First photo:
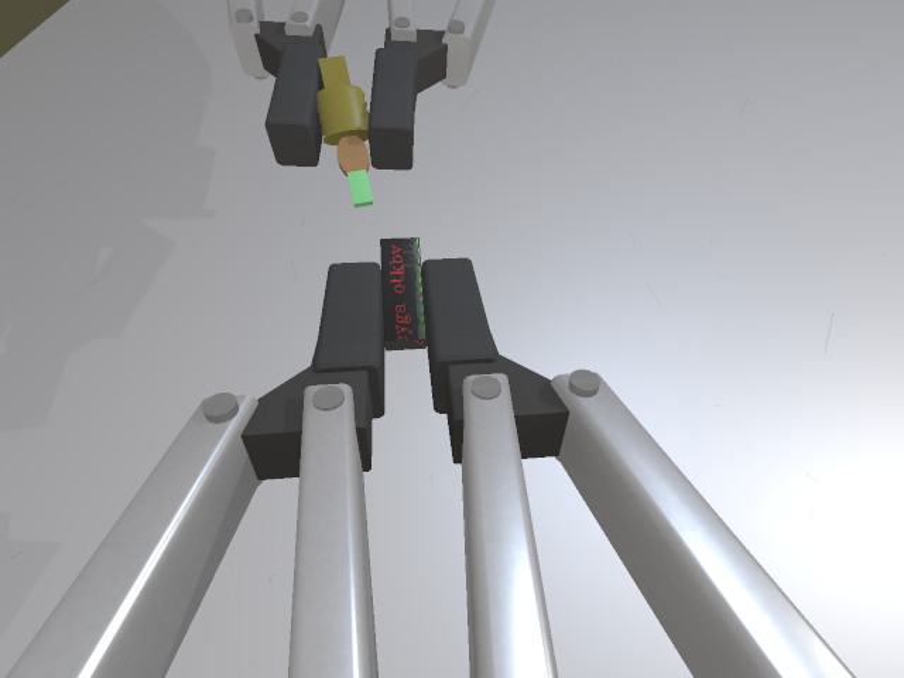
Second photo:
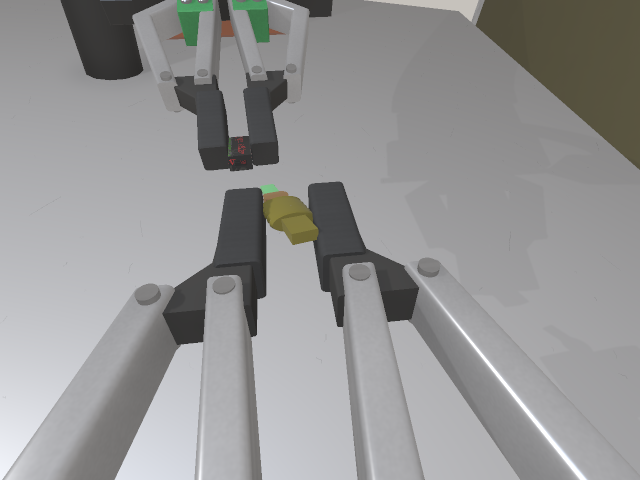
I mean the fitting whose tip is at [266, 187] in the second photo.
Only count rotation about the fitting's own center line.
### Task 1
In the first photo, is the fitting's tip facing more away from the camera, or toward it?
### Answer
toward
